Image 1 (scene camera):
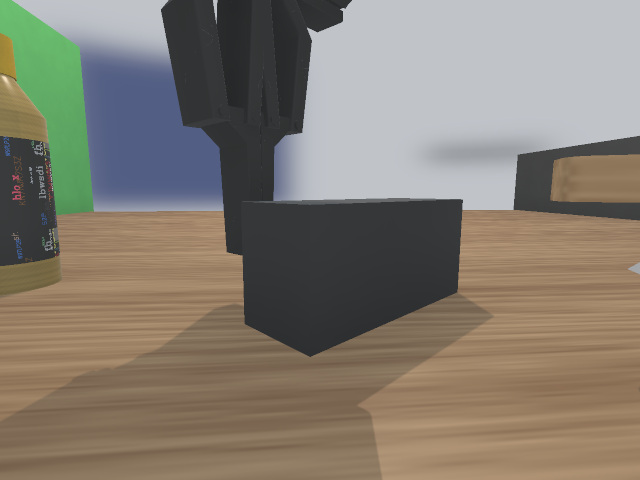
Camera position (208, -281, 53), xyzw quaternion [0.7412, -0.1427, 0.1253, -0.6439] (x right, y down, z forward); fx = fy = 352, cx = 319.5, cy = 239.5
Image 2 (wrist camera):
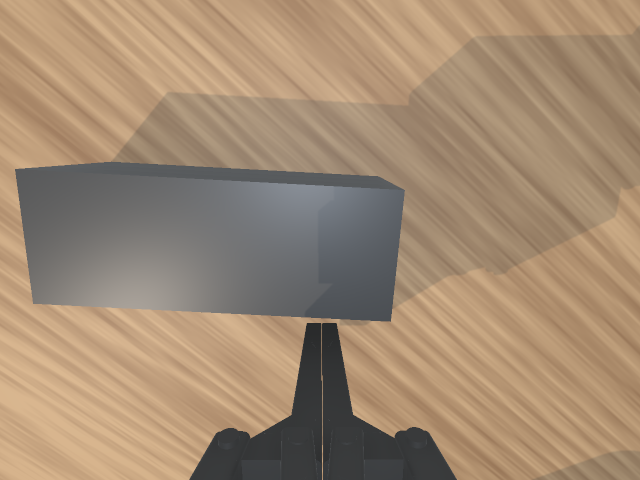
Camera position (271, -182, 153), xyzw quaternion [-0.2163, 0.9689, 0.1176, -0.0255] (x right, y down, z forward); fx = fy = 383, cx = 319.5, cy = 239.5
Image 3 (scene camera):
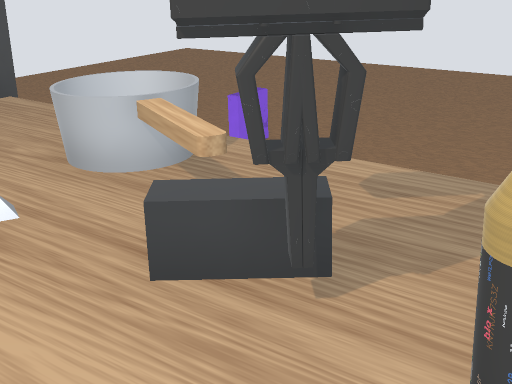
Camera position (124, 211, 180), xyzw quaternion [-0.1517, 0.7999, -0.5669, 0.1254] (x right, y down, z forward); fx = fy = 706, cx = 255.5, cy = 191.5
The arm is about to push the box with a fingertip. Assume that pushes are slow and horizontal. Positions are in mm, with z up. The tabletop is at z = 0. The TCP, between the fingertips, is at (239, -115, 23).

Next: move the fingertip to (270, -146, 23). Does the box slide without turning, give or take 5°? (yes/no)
no

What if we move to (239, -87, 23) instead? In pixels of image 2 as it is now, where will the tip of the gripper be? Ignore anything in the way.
(291, 407)

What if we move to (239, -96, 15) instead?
(302, 377)

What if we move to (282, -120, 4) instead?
(230, 274)
